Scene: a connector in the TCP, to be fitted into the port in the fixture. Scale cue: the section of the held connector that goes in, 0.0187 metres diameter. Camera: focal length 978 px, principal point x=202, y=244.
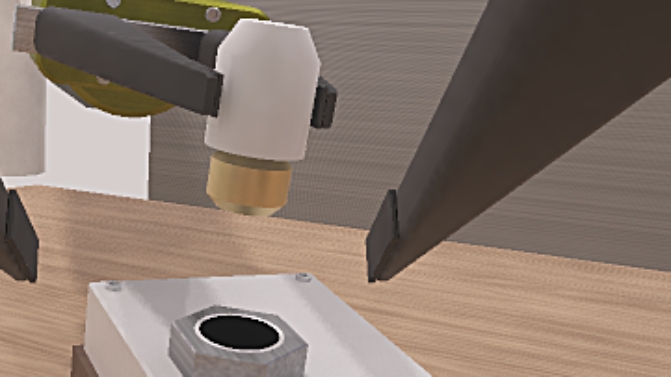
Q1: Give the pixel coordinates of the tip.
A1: x=244, y=208

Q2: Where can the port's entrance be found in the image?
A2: x=239, y=332

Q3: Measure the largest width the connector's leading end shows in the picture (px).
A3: 56 px

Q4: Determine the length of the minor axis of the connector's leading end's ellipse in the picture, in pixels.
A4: 12 px

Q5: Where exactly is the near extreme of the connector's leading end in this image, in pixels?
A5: x=243, y=214

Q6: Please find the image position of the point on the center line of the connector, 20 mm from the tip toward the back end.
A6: x=258, y=123

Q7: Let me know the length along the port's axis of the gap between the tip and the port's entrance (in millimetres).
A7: 27.4 mm

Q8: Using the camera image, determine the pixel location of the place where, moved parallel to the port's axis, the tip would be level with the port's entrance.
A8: x=230, y=316

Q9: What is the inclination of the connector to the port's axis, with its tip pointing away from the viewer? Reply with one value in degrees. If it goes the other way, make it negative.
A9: -5

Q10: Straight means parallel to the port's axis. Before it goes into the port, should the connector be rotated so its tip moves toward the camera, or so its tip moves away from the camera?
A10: It should be rotated so its tip moves away from the camera.

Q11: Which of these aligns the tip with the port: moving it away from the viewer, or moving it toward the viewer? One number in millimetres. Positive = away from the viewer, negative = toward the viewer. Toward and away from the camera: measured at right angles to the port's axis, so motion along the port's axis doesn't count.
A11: -8.2

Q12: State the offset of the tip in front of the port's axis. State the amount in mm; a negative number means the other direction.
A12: -8.2

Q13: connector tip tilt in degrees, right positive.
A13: -2

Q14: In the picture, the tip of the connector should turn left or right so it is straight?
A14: right
